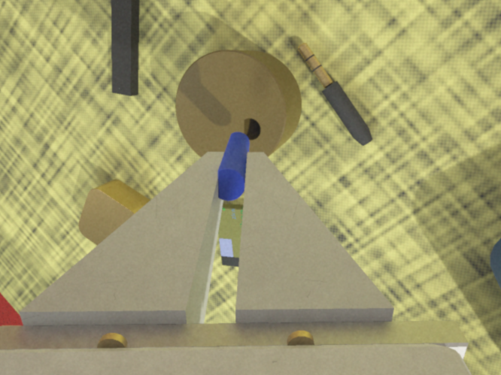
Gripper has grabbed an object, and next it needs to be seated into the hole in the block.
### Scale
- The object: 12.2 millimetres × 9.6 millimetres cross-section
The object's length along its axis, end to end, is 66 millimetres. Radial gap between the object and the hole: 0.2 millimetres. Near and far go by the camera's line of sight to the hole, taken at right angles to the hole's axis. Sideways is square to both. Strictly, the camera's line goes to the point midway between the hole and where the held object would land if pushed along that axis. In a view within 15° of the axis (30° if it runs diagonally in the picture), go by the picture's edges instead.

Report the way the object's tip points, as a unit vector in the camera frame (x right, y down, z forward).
[-0.04, -0.24, 0.97]
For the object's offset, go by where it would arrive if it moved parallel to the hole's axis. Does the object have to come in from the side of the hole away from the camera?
Yes
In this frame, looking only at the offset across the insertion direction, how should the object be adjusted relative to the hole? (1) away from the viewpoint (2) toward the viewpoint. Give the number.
2
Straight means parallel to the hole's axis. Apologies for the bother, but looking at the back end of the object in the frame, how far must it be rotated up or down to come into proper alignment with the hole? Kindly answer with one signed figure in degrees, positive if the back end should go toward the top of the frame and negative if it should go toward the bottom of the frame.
+9°
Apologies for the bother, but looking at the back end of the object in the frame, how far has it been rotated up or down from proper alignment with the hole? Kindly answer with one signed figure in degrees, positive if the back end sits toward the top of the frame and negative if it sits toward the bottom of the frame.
-9°
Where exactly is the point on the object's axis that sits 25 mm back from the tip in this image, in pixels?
[235, 155]
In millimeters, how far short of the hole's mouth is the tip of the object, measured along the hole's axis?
17.2 mm
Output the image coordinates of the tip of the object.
[237, 143]
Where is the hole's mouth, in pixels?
[250, 129]
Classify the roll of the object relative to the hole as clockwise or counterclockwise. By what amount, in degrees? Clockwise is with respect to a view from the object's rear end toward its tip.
1 degree counterclockwise
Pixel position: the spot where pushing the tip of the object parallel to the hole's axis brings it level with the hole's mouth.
[249, 136]
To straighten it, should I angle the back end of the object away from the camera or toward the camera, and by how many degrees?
Away from the camera, 17 degrees
